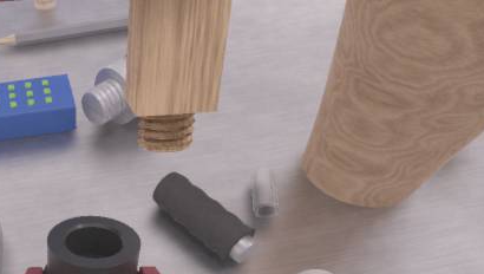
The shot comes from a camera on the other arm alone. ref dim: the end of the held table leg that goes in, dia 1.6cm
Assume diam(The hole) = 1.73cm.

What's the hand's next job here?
Swing the held table leg's back end 4 degrees to the right and 3 degrees nearer to the camera, pivoting on its tip. Shift the held table leg 17.3 mm to the left and 19.3 mm nearer to the camera. Then guide it straight in.
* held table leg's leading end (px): (164, 143)
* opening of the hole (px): (93, 239)
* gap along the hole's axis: 23.3 mm
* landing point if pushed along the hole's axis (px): (153, 213)
